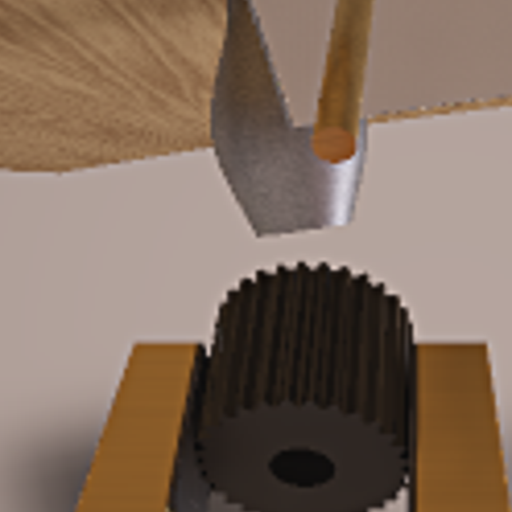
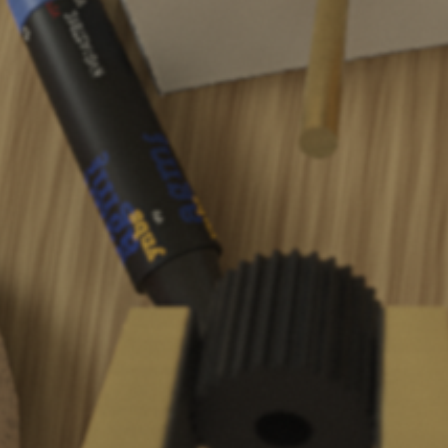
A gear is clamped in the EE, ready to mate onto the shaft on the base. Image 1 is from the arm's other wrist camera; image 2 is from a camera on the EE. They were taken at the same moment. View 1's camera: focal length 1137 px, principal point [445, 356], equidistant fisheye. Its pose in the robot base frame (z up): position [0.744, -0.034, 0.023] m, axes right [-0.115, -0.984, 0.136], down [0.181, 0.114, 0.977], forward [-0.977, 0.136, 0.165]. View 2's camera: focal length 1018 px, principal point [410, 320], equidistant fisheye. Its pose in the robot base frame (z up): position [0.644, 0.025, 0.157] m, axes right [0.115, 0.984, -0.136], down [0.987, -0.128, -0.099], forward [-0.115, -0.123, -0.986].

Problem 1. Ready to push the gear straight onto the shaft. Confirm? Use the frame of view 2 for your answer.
No. Shift the gear 0.0007 m to the right and 0.0005 m nearer to the camera. Then slide it straight on.
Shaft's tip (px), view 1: [334, 145]
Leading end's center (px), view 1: [314, 331]
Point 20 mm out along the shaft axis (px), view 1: [319, 247]
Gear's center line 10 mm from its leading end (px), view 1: [307, 404]
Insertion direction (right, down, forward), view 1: [0.01, -0.73, 0.68]
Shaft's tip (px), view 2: [318, 142]
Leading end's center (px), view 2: [296, 314]
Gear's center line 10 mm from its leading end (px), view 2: [289, 376]
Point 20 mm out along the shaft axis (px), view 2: [309, 234]
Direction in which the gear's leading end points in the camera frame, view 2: [0.00, -0.70, 0.71]
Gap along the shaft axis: 0.0340 m
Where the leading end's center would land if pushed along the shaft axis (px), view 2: [313, 145]
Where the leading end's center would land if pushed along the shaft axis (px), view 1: [339, 142]
